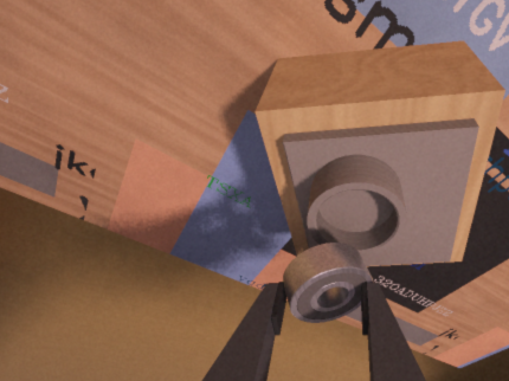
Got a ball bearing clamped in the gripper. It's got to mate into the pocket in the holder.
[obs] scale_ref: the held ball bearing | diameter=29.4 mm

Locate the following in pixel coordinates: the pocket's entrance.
[356, 223]
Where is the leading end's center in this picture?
[323, 272]
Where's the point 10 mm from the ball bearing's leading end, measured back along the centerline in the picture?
[332, 294]
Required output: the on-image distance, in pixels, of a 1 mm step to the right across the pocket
2.7
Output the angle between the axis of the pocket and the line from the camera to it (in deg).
42°
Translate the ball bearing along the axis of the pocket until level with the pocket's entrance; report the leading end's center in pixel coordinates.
[325, 242]
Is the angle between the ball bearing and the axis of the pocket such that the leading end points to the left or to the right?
Left
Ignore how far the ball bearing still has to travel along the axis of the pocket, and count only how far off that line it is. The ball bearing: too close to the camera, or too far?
Too far
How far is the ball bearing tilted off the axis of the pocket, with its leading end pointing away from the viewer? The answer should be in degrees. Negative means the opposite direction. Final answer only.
0
